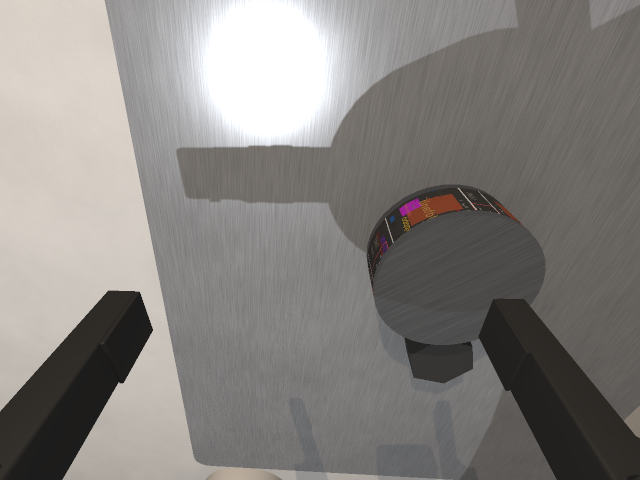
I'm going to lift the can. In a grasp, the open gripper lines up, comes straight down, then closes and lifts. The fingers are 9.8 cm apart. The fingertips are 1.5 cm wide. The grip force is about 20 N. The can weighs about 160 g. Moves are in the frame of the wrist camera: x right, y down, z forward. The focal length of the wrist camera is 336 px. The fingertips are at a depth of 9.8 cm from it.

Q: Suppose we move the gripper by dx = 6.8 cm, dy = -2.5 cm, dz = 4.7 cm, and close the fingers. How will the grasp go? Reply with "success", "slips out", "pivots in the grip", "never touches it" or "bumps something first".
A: never touches it
